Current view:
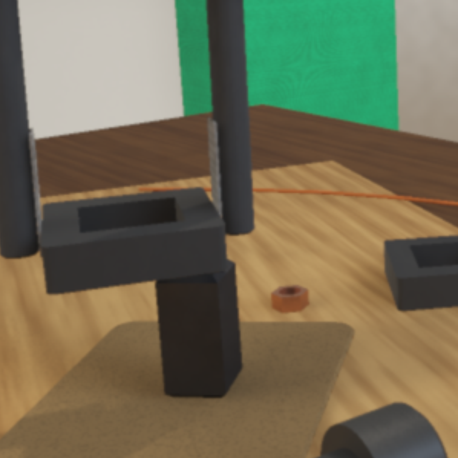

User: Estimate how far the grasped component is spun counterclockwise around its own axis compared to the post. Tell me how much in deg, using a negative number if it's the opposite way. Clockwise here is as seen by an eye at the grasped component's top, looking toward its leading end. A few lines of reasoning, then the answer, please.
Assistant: Across its leading end, its midline runs from (46,269) to (216,247)
Matched to the post, that would run from (55,257) to (214,257)
So it's rolled about 25° counterclockwise
=> 25
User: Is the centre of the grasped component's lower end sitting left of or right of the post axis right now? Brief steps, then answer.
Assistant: Leading end at (134,257), post at (195,266)
Gap along the axis ≈ 4.5 mm
Pushed straight on, it lands at (135,271)
Its miss has a component of 60.3 px left
Scale that way ≈ 3.34 px/mm
Offset = 60.3 / 3.34 = 18.1 mm
=> left
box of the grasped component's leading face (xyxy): [46, 226, 229, 296]
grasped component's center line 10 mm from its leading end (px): (131,226)
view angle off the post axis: 72 deg
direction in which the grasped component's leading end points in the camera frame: [0.01, 0.97, 0.22]
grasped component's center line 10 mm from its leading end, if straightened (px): (131,226)
